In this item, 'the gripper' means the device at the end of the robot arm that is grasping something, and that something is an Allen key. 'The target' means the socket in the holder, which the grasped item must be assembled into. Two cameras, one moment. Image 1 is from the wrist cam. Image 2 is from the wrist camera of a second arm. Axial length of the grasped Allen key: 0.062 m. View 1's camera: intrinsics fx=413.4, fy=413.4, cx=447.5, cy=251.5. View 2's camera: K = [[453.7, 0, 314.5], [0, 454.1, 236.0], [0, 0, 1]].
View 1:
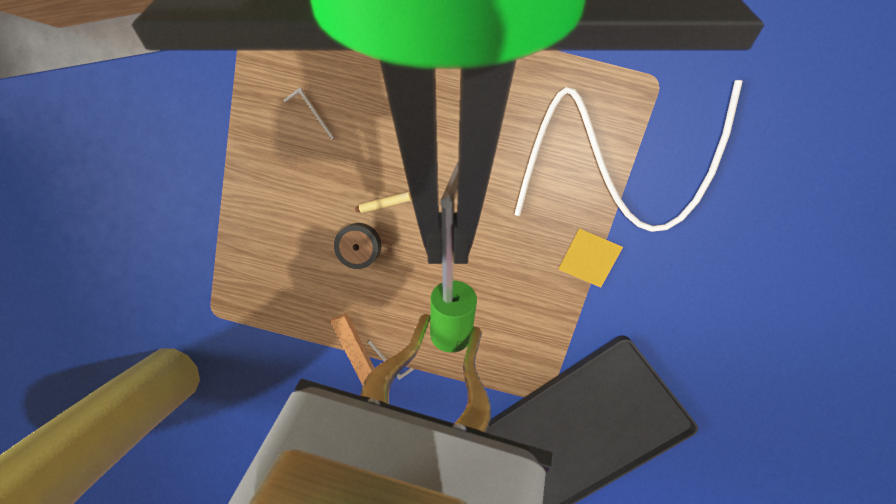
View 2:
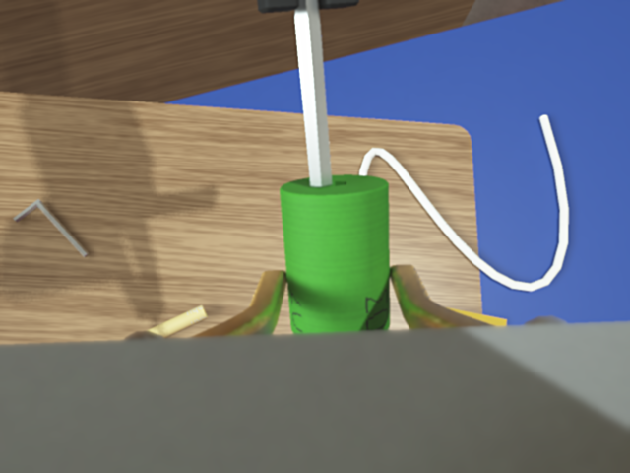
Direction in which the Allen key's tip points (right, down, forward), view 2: [0.09, 0.94, 0.34]
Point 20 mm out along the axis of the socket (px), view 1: (456, 269)
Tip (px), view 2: (321, 184)
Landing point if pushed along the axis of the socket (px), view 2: (321, 186)
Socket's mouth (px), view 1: (454, 297)
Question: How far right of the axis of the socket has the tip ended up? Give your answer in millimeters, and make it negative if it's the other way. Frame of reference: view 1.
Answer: -2.9
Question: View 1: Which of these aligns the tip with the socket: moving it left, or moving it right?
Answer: Right
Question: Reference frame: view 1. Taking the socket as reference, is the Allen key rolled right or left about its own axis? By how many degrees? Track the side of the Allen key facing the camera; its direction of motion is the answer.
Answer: Hard to tell from this view: probably between 21 deg left and 8 deg right. A closer look or another angle would help.
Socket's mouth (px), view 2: (334, 183)
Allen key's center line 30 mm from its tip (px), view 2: (307, 14)
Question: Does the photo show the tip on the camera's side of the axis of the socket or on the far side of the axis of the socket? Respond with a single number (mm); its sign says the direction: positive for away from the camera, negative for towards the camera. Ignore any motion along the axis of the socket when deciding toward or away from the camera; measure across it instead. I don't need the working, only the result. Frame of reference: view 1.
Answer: -1.3
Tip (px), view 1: (447, 299)
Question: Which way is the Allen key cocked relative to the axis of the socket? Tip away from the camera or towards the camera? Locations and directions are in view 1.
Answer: Away
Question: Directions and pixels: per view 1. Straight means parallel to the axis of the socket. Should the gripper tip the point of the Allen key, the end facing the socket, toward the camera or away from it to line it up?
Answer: Toward the camera
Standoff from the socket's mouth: 0.2 mm
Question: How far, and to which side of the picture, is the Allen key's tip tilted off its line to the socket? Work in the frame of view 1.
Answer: 2° to the right
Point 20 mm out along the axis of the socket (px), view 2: (330, 76)
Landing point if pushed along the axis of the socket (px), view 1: (447, 299)
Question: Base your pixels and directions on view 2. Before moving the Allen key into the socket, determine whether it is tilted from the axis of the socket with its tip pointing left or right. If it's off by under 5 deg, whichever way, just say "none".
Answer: none
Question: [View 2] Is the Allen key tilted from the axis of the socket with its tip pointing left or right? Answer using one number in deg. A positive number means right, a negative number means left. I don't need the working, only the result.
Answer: +1
